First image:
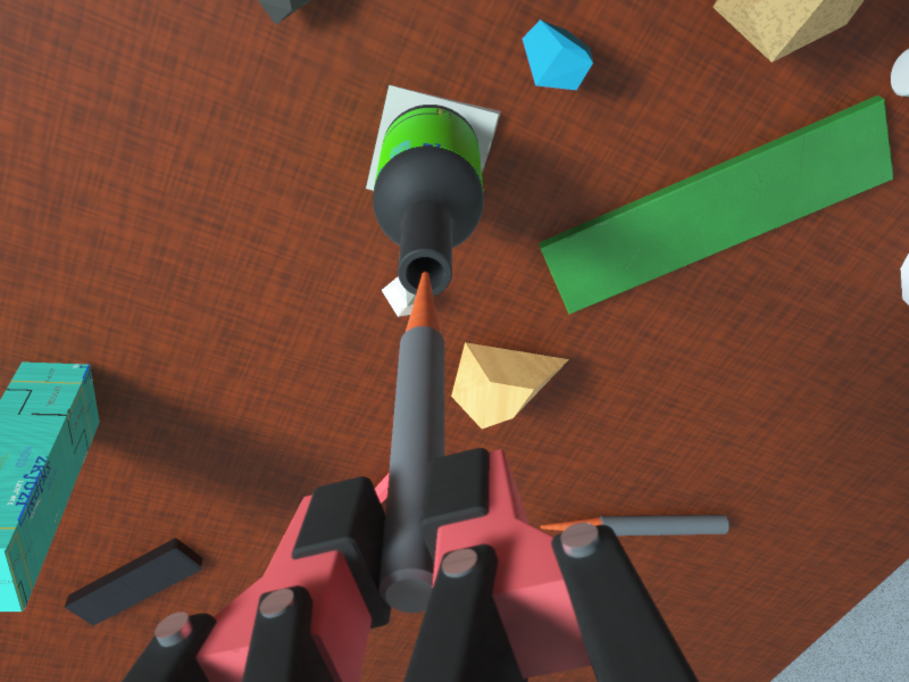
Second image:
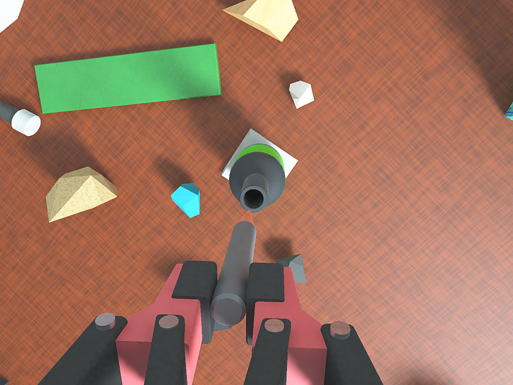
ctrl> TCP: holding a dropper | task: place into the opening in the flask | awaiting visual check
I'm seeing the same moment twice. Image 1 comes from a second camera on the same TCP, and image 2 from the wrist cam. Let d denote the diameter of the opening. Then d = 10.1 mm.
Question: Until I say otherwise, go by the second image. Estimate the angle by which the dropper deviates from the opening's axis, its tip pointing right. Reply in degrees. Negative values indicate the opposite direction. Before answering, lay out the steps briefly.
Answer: Tip at (248,211)
50 mm back along its center line: (241,249)
If it were straight, that would be at (241,249)
The difference has a component of 0.0 px left
At about 2.72 px/mm, that's 0.0 / 2.72 = 0.0 mm
Its back end leans asin(0.0 / 50) = 0° that way
So: 0

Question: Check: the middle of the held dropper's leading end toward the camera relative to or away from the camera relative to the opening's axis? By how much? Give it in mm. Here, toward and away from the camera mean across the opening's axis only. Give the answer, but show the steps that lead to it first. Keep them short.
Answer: The second image: tip at (248,211), opening at (253,199)
The first image: tip at (425,274), opening at (425,274)
Let g be the gap along the axis, d the offset away from the second image's camera, and s the offset to the right in the second image
s ≈ -0.9 mm
In the second image it looks 6.3 mm out along the axis: 0.25 g + 0.97 d + 0.01 s = 6.3
In the first image it looks 0.2 mm out along the axis: 0.49 g - 0.86 d + 0.16 s = 0.2
Solving: g = 8.3 mm, d = 4.4 mm
So: 4.4 mm away

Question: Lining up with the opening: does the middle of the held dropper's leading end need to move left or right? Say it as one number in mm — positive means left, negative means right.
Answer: -0.9
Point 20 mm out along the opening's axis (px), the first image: (423,315)
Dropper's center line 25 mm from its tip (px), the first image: (423,330)
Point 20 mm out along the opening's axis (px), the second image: (251,209)
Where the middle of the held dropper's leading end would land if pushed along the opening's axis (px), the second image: (249,206)
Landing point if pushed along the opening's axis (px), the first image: (426,258)
